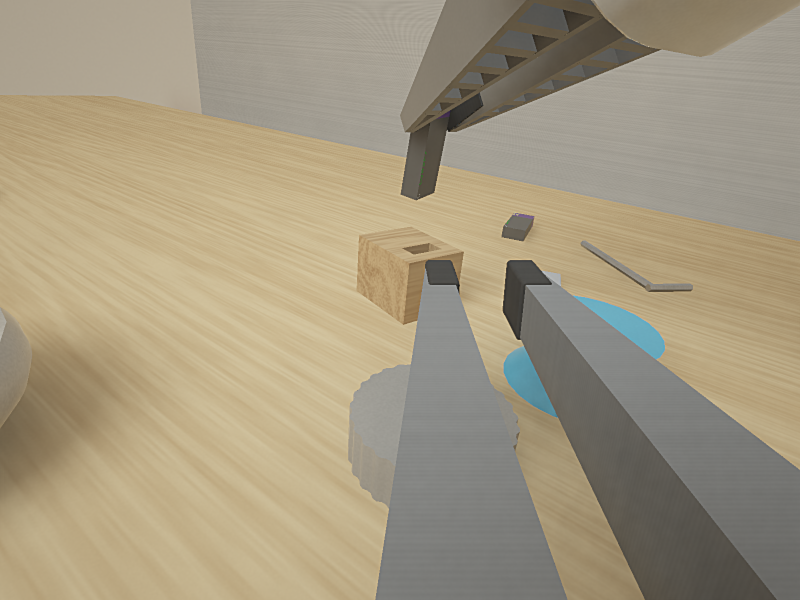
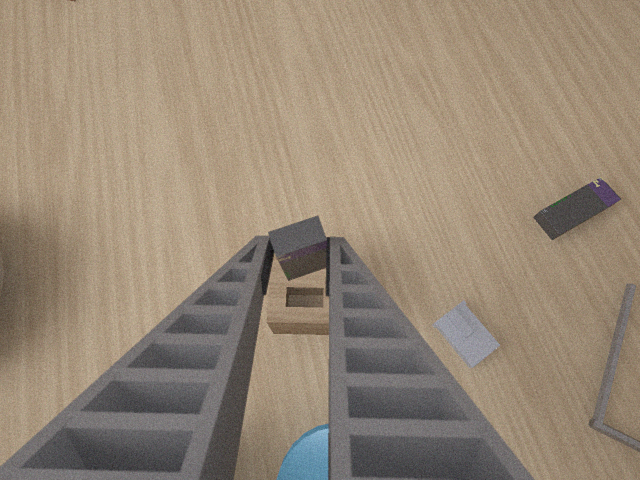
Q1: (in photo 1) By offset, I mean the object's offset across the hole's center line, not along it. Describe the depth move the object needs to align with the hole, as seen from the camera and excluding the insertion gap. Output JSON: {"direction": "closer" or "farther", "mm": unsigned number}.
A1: {"direction": "closer", "mm": 5}
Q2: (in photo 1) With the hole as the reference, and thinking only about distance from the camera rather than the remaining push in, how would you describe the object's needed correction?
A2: Closer to the camera
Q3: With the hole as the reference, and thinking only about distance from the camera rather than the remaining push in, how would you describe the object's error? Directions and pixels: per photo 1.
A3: Further from the camera than the target
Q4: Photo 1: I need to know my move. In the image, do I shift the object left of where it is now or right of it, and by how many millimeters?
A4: Right of it, 4 mm
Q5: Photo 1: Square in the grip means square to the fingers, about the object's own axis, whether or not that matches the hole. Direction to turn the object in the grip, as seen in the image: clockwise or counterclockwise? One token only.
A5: clockwise
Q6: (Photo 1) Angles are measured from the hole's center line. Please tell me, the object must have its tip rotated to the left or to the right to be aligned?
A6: To the right.
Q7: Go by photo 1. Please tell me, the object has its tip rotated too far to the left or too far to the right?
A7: Too far to the left.
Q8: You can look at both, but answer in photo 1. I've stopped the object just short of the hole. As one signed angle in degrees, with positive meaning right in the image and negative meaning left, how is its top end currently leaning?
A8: 5°
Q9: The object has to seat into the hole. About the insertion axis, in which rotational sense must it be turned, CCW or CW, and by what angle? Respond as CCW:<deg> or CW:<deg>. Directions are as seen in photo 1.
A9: CW:20
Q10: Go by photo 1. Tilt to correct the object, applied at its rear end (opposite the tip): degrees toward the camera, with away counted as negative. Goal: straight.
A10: -5°
